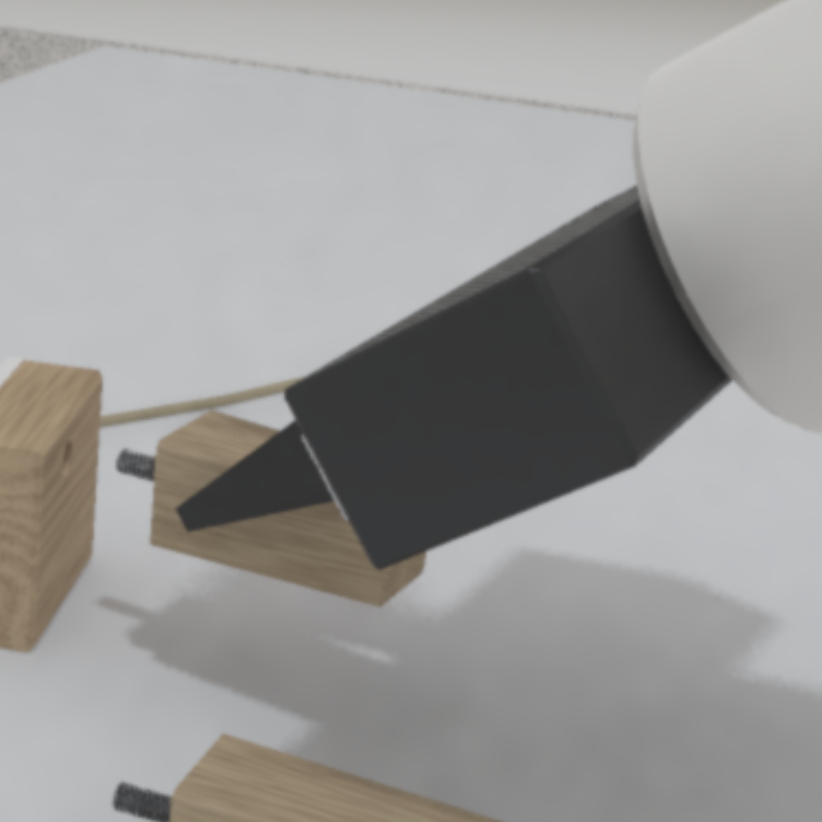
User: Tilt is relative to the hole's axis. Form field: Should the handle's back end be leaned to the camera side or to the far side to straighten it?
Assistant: The back end should be leaned 17° to the far side.
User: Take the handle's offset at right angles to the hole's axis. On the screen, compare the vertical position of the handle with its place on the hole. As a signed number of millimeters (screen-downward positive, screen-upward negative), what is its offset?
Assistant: -1 mm
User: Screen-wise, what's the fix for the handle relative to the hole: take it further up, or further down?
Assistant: Take it further down on the screen.
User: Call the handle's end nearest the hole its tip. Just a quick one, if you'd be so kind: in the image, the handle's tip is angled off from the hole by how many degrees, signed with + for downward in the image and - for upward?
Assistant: -7°
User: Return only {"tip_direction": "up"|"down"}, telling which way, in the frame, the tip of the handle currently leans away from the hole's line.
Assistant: {"tip_direction": "up"}
